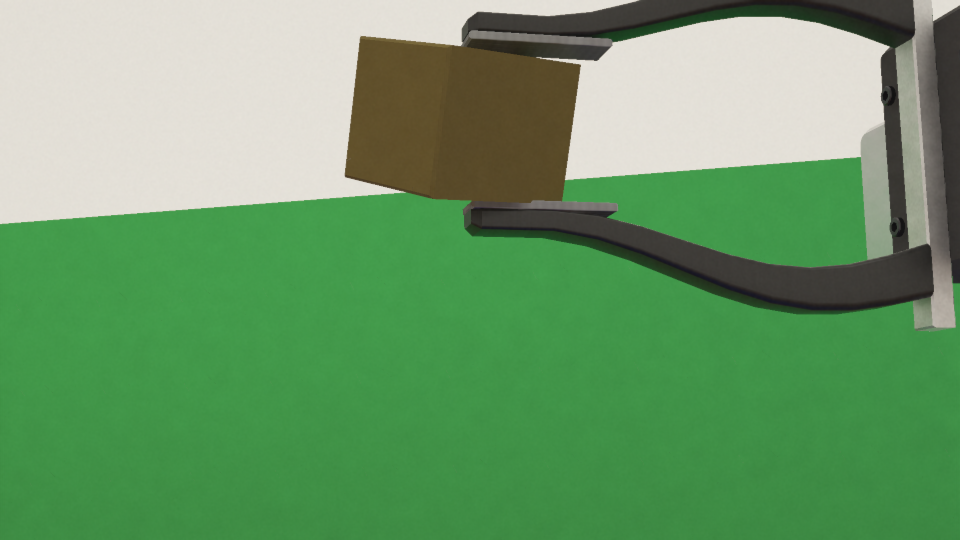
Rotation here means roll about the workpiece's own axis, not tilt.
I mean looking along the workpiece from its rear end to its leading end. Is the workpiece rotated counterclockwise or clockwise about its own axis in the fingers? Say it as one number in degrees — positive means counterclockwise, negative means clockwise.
18
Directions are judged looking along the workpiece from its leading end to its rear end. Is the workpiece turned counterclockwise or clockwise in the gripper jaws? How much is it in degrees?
clockwise, 18°
